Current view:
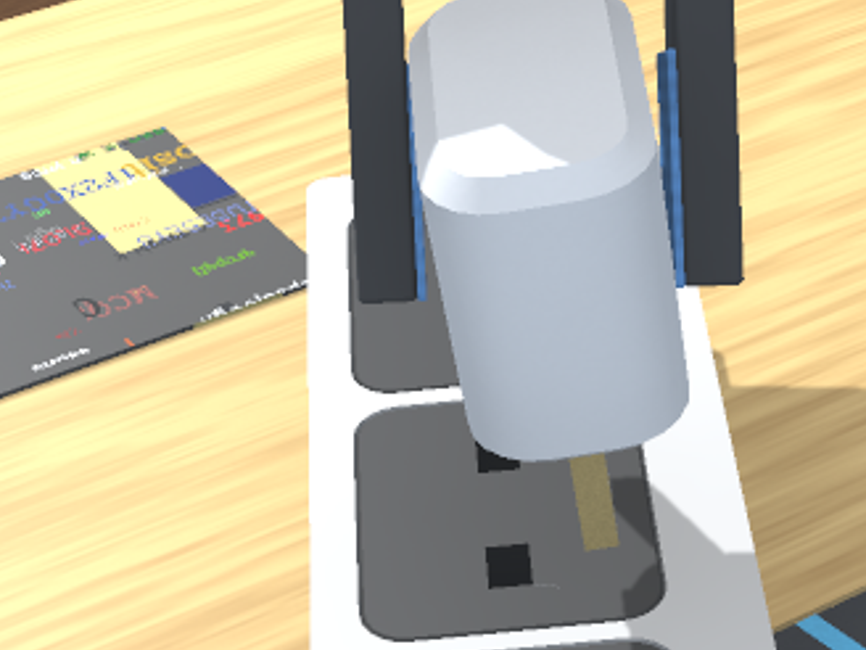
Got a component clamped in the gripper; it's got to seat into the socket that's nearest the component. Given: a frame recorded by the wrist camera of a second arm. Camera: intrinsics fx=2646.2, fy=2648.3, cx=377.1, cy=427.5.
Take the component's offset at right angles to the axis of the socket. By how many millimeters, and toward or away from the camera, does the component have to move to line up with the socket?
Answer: 2.5 mm away from the camera.
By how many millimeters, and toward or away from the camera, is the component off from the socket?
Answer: 2.5 mm toward the camera.
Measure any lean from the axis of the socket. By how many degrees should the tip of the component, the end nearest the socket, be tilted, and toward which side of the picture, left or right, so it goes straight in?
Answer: 4° to the left
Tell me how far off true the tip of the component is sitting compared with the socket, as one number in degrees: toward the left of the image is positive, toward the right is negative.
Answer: -4°
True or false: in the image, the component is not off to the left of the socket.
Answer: True
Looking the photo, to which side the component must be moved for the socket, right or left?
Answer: Left
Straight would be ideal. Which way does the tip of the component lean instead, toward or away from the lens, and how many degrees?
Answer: Away from the lens, 3°
